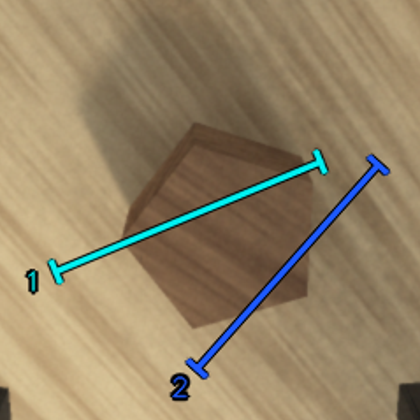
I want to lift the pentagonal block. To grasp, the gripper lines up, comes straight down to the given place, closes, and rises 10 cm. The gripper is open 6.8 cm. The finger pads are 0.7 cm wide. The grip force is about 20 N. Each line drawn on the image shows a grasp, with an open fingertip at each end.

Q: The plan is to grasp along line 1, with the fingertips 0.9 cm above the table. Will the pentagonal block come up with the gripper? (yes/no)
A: yes
